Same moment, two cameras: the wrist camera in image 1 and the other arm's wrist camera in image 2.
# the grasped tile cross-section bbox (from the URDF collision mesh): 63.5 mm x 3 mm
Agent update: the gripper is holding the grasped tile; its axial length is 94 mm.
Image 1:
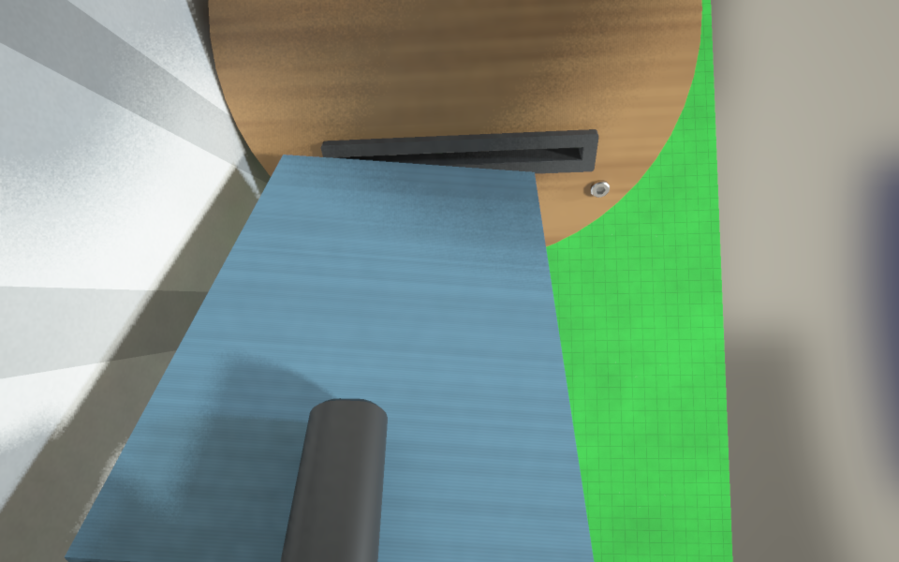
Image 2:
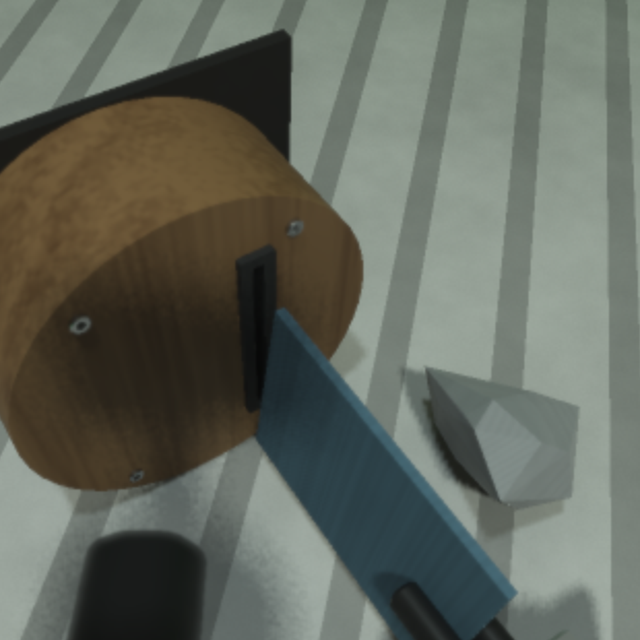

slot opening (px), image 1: (458, 158)
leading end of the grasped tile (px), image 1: (409, 168)
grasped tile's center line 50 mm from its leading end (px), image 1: (382, 311)
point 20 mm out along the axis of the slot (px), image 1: (455, 202)
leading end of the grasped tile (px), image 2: (268, 380)
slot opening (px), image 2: (261, 343)
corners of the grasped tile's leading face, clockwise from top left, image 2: (274, 310), (284, 307), (263, 435), (255, 439)
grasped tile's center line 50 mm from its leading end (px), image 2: (363, 506)
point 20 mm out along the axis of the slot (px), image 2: (297, 390)
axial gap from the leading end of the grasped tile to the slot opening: 5.5 mm
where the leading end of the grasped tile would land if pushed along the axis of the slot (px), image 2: (259, 368)
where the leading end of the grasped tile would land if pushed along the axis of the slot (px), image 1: (411, 157)

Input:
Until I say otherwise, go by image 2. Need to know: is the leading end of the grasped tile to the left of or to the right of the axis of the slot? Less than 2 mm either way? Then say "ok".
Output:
left

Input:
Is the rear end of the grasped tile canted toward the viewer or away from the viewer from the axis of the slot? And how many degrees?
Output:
0°

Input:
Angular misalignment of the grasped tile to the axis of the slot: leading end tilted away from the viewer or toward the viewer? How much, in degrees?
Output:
0°

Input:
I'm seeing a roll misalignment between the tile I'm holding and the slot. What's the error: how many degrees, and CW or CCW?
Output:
7° CW

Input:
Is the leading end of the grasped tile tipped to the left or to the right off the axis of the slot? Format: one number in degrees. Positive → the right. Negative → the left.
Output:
0

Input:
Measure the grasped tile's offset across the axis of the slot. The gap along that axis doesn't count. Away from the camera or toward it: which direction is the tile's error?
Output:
Away from the camera.

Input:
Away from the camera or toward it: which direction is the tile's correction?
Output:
Toward the camera.

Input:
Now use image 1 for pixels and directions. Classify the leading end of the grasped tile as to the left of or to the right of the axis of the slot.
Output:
left

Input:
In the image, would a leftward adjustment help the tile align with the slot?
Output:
No
